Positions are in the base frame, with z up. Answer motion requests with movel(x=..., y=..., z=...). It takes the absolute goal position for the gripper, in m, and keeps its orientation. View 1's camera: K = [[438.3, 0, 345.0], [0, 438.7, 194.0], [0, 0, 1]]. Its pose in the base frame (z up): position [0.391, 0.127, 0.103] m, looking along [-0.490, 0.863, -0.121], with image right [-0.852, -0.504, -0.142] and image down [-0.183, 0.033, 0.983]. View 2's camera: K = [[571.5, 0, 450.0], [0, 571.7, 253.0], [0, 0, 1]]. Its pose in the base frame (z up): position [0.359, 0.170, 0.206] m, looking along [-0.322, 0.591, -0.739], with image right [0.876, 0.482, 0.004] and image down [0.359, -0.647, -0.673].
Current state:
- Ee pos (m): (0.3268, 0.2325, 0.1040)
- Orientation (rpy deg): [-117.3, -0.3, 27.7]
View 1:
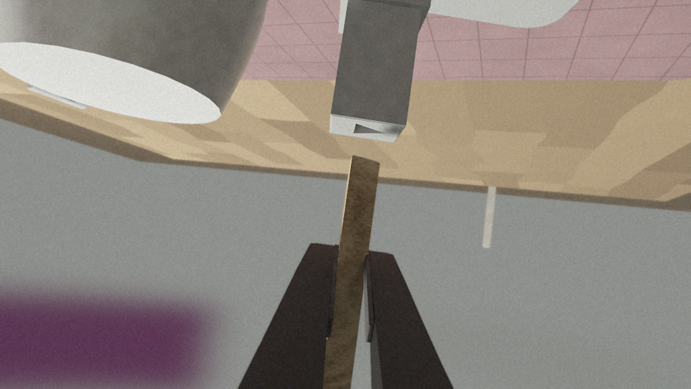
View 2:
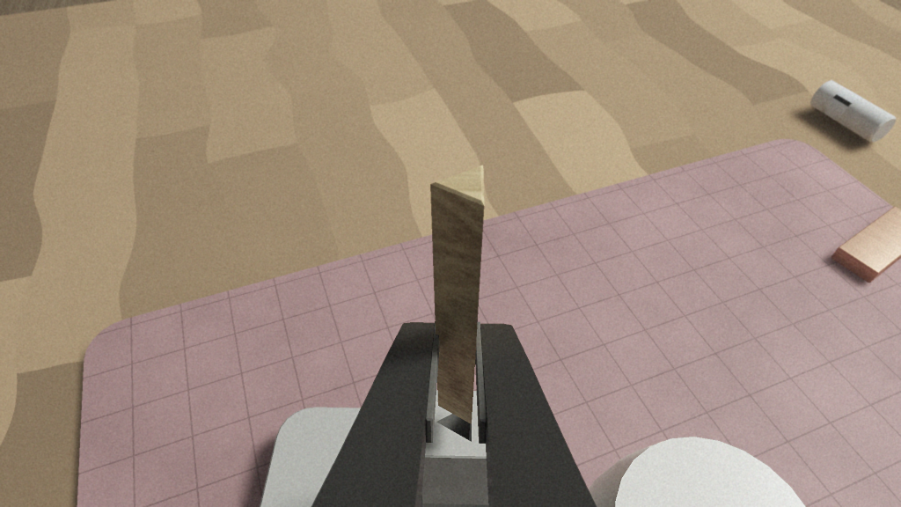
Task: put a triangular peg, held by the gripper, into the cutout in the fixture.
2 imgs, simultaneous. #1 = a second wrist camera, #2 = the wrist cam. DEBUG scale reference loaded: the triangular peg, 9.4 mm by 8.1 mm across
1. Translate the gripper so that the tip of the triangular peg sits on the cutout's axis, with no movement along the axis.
movel(x=0.3268, y=0.2325, z=0.1040)
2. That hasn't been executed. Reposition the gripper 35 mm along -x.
movel(x=0.2918, y=0.2325, z=0.1040)
